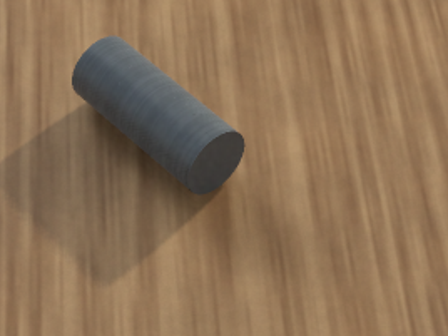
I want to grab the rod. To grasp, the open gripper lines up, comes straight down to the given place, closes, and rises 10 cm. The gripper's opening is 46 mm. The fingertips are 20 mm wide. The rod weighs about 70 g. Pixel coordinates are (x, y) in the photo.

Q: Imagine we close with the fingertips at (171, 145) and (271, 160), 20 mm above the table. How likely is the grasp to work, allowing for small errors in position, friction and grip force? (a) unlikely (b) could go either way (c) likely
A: a
